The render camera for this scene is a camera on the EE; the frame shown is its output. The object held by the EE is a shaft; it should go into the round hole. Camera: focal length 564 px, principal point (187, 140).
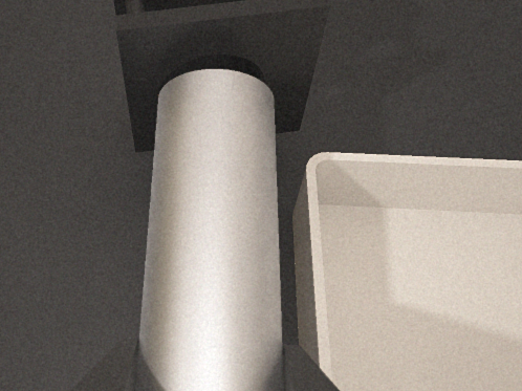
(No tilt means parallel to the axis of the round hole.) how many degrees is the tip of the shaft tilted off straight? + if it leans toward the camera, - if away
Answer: +5°
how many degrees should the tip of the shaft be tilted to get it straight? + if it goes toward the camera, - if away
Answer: -5°
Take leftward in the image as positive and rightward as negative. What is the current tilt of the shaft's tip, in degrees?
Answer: -12°
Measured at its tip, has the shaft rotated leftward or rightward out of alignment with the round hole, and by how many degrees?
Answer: Rightward, 12°
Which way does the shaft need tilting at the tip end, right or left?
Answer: Left
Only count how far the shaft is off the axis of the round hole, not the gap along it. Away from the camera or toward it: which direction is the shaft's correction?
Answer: Away from the camera.
